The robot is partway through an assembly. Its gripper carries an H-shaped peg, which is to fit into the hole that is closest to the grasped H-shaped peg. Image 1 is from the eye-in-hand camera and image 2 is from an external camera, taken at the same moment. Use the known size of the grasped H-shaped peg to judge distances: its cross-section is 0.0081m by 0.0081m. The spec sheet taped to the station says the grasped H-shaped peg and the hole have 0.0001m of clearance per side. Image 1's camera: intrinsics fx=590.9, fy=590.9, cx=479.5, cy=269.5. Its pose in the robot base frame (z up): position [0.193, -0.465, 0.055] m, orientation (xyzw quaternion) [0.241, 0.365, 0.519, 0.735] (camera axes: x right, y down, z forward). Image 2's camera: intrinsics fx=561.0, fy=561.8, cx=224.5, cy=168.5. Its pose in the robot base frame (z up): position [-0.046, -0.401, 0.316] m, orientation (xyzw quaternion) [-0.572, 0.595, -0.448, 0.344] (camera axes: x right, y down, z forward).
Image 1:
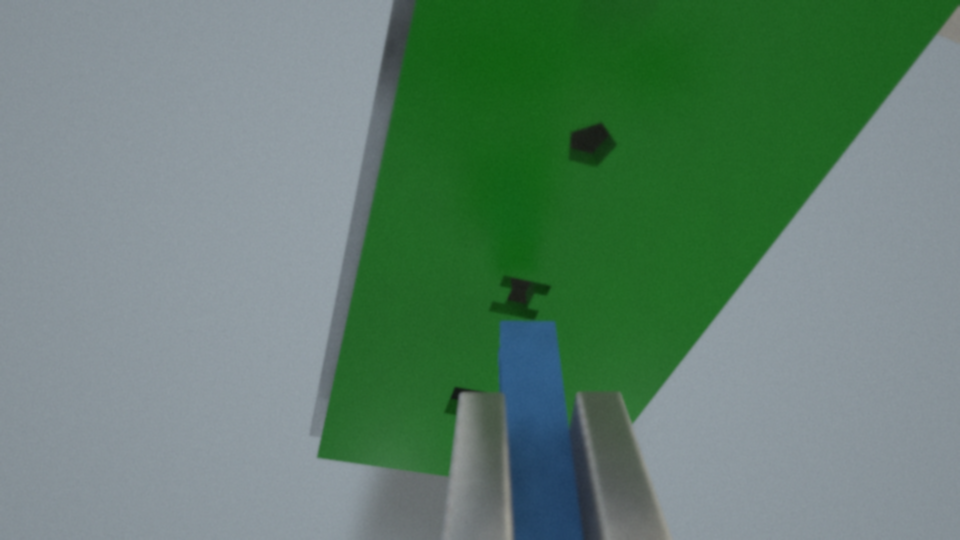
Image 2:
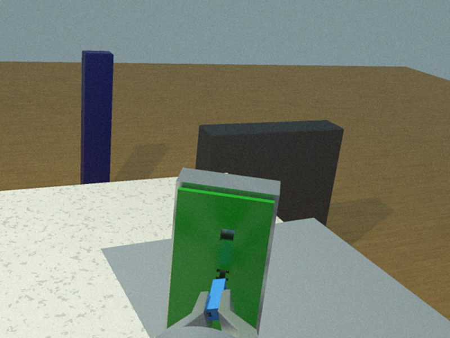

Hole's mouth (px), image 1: (519, 298)
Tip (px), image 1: (525, 339)
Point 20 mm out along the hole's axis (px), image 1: (529, 395)
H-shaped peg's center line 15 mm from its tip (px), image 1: (532, 423)
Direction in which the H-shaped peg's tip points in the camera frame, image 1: [0.00, -0.66, 0.75]
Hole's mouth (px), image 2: (222, 275)
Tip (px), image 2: (220, 284)
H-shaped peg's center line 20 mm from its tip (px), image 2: (216, 301)
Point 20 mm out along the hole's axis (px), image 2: (218, 292)
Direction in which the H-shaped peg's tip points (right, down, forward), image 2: [0.10, -0.33, 0.94]
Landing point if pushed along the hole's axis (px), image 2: (222, 276)
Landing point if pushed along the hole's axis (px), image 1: (521, 294)
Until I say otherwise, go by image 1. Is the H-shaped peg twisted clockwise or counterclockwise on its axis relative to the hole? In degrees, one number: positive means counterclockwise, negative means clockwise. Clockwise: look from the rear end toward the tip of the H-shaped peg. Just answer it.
16
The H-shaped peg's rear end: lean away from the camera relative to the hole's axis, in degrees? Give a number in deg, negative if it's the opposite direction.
1
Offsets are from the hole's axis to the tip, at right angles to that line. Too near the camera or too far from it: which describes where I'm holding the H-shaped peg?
Too near the camera.
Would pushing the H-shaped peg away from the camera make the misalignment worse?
No
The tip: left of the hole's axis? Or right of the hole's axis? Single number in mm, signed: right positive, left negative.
0.3
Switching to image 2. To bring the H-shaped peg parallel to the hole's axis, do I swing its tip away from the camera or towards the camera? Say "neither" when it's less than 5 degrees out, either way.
neither
